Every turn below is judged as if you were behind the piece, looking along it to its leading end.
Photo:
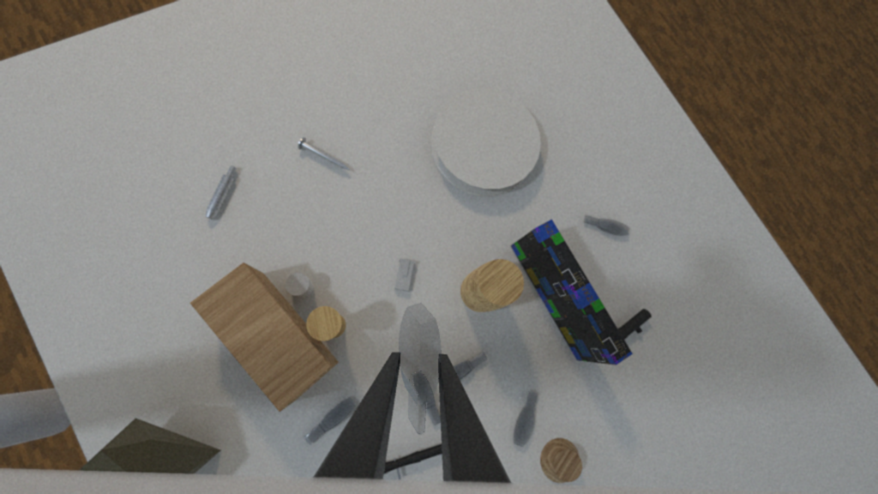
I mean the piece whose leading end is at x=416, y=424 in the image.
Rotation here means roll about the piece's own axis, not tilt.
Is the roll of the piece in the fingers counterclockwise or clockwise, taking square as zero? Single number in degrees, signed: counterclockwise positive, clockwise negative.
30.6

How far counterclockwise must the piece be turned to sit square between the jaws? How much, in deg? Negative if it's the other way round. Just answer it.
-30.6
